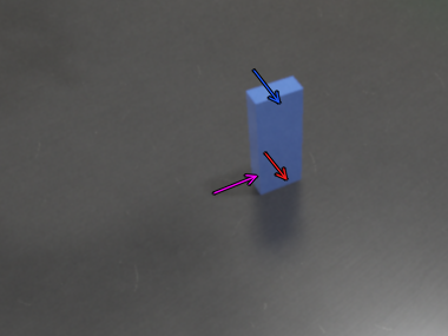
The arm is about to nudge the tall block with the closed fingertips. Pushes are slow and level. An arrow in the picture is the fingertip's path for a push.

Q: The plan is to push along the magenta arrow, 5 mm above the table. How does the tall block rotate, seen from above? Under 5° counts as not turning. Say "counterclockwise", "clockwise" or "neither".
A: clockwise
